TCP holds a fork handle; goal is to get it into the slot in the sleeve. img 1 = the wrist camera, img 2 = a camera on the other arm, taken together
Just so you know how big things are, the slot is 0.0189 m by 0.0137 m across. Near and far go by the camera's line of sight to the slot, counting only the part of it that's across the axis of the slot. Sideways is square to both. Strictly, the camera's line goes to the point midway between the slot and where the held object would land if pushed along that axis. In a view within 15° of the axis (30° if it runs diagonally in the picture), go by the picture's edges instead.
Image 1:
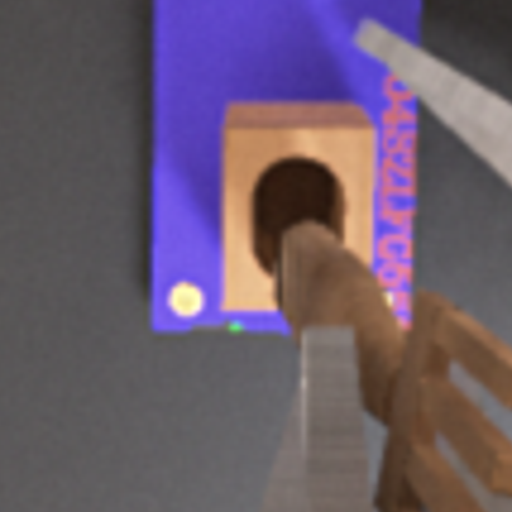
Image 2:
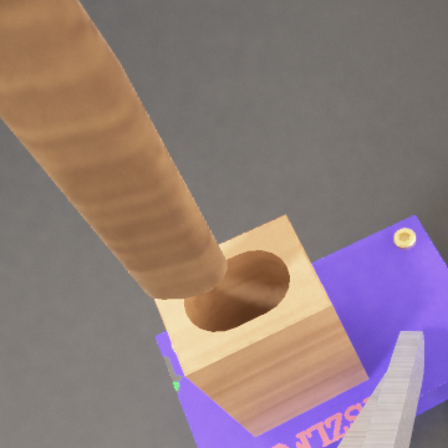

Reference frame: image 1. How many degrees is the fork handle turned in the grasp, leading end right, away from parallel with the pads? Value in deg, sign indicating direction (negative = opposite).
-4
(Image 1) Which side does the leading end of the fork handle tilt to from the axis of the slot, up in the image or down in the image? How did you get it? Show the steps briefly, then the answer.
Leading end at [301, 267]
50 mm back along its center line: [343, 320]
If it were straight, that would be at [313, 353]
The difference has a component of 32.3 px up in the image
At about 8.86 px/mm, that's 32.3 / 8.86 = 3.6 mm
Its back end leans asin(3.6 / 50) = 4° that way, so its leading end points down in the image
Final answer: Down
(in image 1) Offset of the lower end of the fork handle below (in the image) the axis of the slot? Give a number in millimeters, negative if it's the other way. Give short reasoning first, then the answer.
Leading end at [301, 267], slot at [297, 221]
Gap along the axis ≈ 8.1 mm
Pushed straight in, it lands at [300, 257]
Its miss has a component of 35.8 px down in the image
Scale that way ≈ 6.85 px/mm
Offset = 35.8 / 6.85 = 5.2 mm
Final answer: 5.2
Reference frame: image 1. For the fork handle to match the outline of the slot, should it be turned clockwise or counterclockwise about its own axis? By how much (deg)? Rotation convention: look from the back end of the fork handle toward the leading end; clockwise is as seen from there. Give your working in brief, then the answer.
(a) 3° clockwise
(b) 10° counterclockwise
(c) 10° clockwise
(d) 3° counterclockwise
Across its leading end, its midline runs from [296, 295] to [307, 239]
Matched to the slot, that would run from [301, 295] to [302, 239]
So it's rolled about 10° clockwise
Final answer: b
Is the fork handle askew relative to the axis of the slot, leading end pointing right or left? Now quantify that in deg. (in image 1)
Left, 4°
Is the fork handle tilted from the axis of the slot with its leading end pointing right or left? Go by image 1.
Left
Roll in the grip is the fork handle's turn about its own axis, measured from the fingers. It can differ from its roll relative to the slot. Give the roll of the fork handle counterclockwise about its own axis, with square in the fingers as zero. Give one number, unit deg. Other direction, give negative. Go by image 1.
-10
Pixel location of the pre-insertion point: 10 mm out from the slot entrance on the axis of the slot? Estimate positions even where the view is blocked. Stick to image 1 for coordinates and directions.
[299, 232]
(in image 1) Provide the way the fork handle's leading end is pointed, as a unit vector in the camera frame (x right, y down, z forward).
[-0.06, -0.12, 0.99]
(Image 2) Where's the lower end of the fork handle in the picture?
[191, 283]
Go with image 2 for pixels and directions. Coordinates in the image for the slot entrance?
[237, 290]
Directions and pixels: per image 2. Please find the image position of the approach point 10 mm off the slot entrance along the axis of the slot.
[216, 262]
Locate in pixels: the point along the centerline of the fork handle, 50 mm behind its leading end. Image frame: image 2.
[43, 63]
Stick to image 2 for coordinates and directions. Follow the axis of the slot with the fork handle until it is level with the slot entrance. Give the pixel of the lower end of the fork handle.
[210, 305]
